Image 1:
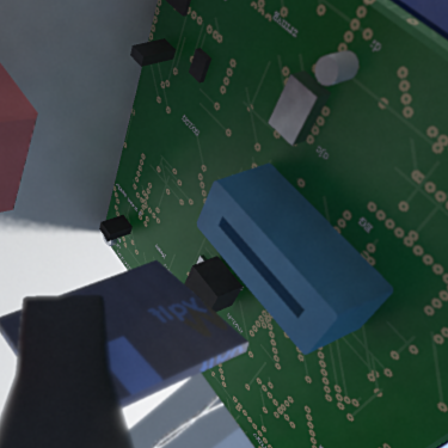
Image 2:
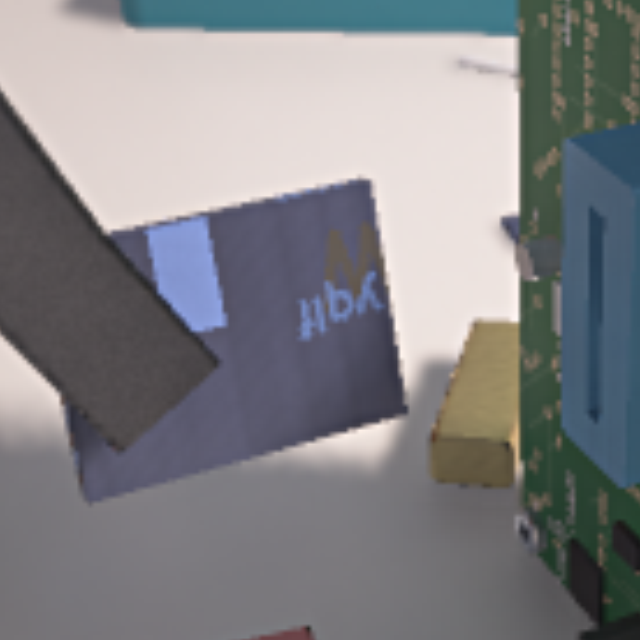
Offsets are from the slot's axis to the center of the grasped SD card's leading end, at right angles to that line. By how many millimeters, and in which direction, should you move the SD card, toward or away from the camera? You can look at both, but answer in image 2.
2 mm toward the camera

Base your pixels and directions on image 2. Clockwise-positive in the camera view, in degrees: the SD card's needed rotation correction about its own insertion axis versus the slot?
15°

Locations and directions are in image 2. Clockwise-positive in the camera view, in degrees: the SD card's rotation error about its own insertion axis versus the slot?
-15°

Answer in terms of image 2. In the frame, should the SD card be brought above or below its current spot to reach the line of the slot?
Below

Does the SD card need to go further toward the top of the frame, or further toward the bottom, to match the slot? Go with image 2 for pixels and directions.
Further toward the bottom
